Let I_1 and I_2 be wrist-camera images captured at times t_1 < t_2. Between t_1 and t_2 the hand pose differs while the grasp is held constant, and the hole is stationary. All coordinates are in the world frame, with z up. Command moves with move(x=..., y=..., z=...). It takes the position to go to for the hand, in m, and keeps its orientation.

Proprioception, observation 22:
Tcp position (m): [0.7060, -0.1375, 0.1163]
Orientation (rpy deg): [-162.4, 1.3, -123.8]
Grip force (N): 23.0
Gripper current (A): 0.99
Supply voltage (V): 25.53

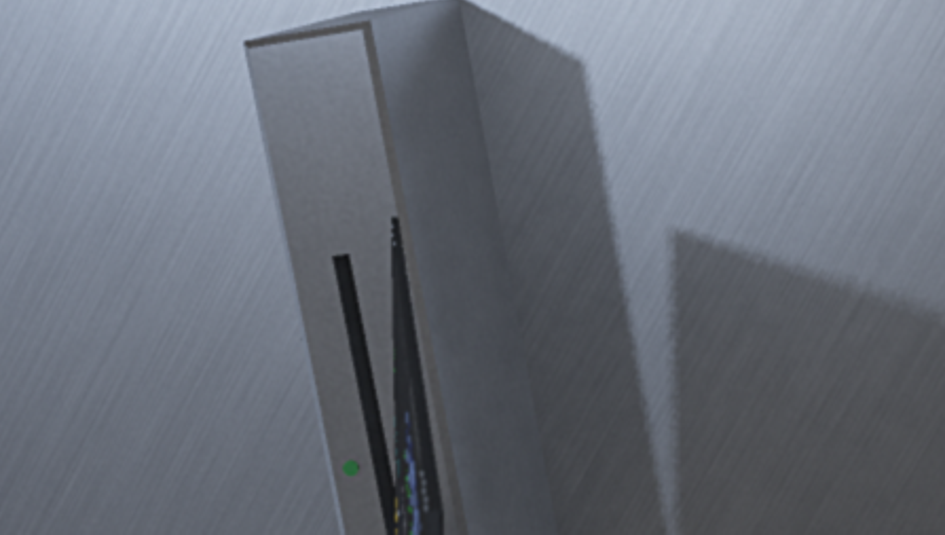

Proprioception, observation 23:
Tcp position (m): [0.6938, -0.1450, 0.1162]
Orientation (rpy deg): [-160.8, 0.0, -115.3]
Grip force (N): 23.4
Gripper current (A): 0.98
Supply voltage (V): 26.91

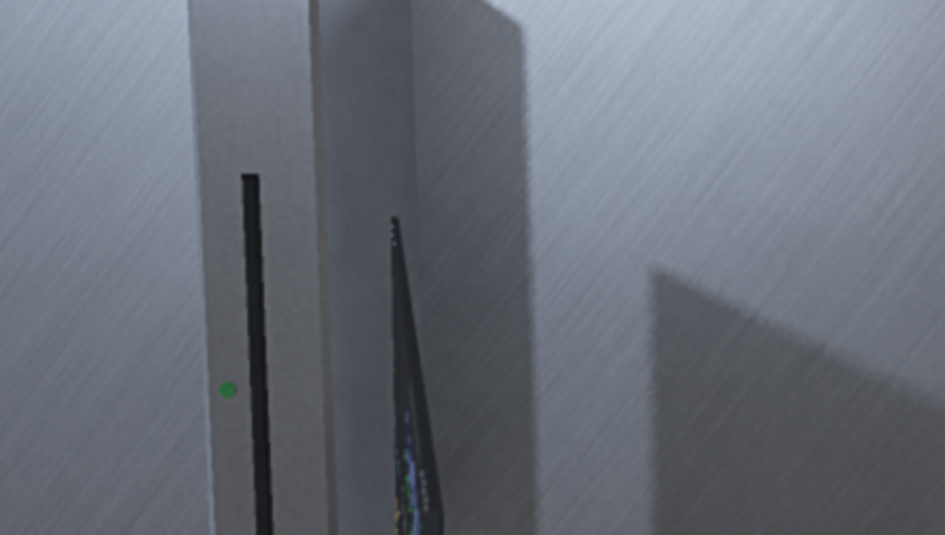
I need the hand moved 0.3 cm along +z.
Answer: move(x=0.6938, y=-0.1450, z=0.1192)
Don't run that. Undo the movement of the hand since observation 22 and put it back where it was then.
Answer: move(x=0.7060, y=-0.1375, z=0.1163)
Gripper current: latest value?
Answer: 0.98 A
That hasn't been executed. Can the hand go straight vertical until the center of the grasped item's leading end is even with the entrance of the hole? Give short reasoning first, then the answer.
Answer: Now at [0.6938, -0.1450, 0.1162]
Move by [0.0000, 0.0000, -0.0132]
x: 0.6938 + 0.0000 = 0.6938
y: -0.1450 + 0.0000 = -0.1450
z: 0.1162 - 0.0132 = 0.1030
So: move(x=0.6938, y=-0.1450, z=0.1030)
